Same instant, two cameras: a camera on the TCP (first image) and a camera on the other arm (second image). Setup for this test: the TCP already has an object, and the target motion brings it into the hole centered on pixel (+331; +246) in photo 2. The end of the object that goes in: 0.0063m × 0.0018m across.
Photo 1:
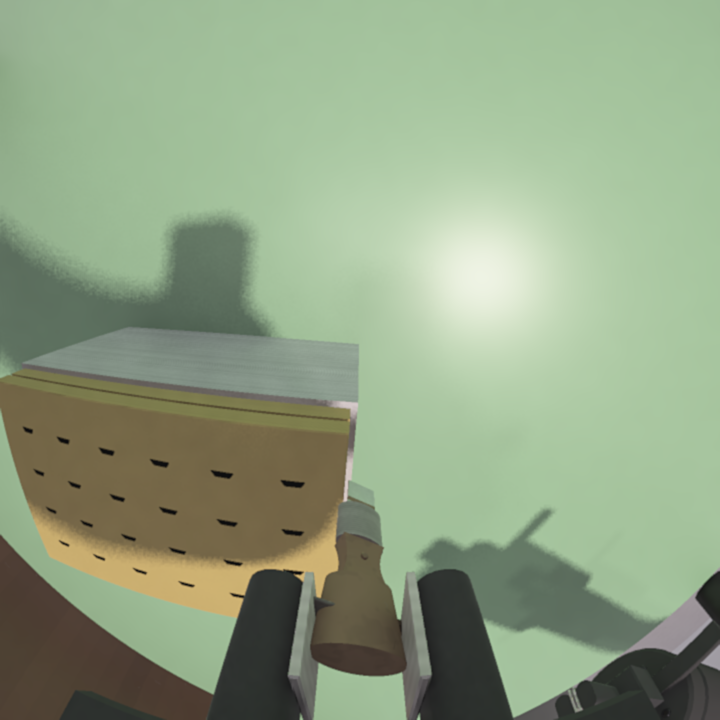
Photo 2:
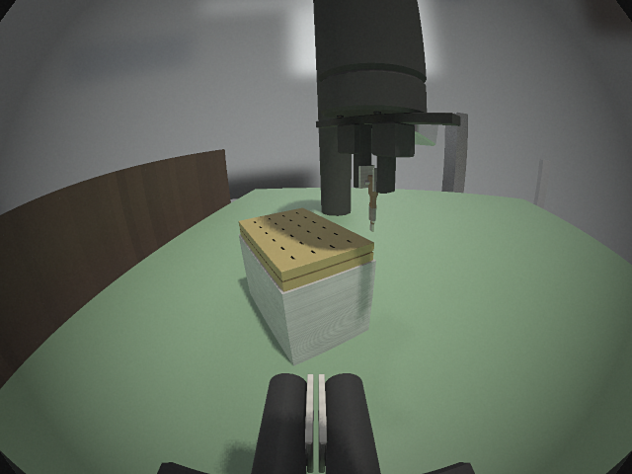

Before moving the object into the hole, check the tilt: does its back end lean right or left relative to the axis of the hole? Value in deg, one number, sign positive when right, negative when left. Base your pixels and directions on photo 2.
0
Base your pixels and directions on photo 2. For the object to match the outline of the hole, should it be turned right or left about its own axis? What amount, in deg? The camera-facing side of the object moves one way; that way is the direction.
Right, 24°
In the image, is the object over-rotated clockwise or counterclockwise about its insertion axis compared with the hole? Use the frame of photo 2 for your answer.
clockwise
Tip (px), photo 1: (359, 488)
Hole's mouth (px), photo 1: (292, 532)
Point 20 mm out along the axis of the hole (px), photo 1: (280, 584)
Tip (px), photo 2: (371, 230)
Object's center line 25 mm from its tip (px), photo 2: (373, 199)
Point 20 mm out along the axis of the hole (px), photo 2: (331, 222)
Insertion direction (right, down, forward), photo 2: [0.04, 0.92, 0.39]
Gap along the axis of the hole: 12.7 mm
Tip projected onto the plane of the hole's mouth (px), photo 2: (370, 245)
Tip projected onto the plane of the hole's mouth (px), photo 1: (359, 459)
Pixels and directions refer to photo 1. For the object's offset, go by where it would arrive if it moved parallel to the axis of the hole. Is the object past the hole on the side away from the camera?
No
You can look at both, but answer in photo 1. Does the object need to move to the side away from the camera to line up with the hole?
Yes
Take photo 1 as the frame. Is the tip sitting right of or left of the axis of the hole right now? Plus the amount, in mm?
Right, 14.5 mm
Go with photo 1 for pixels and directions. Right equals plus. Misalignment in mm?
14.5 mm
